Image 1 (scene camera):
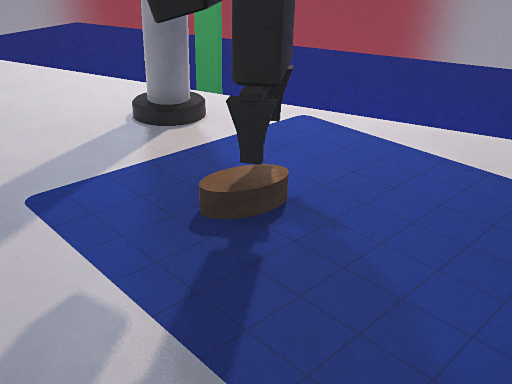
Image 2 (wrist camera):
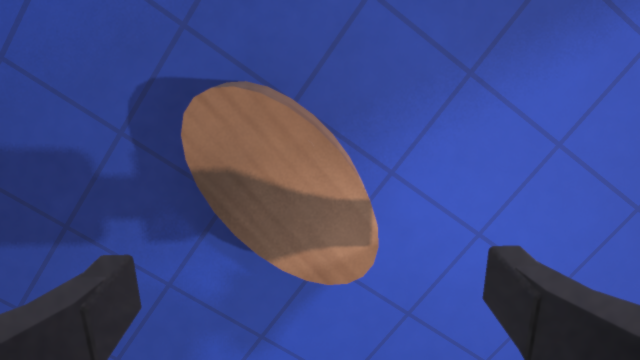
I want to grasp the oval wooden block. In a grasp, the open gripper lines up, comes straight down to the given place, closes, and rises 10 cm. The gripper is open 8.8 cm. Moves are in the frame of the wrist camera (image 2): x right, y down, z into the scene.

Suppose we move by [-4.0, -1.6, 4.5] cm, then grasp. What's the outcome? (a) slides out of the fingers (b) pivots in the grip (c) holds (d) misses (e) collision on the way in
e

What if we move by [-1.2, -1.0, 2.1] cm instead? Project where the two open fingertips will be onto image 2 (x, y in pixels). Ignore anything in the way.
[129, 230] and [417, 223]
